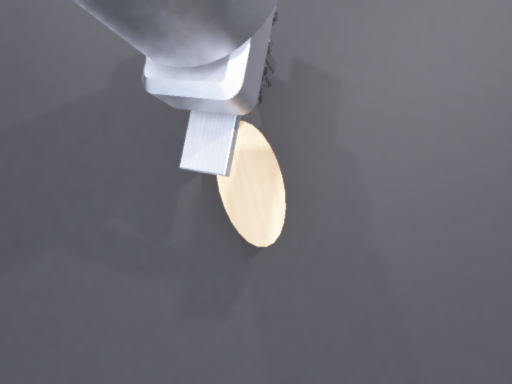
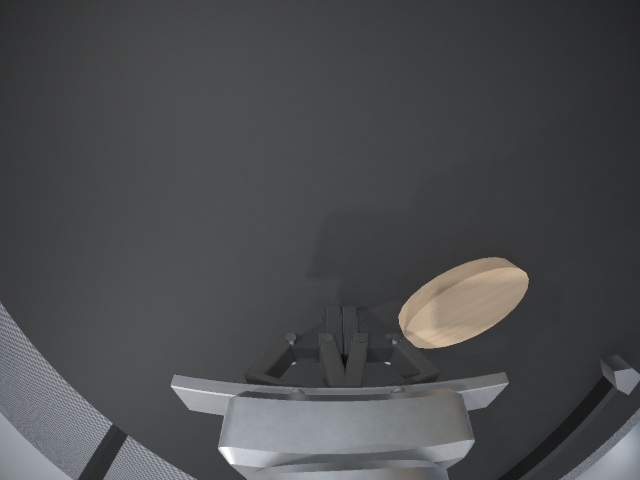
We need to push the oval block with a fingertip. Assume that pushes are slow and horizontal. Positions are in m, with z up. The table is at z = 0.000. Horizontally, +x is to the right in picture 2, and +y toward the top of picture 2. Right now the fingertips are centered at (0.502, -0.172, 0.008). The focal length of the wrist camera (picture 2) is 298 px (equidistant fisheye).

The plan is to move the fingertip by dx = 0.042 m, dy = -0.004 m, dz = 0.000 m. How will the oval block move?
It slides, and turns counterclockwise by about 20° (seen from above).

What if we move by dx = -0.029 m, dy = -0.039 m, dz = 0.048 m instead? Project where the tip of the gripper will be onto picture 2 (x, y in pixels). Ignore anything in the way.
(273, 446)

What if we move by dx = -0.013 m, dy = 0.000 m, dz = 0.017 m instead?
(312, 335)
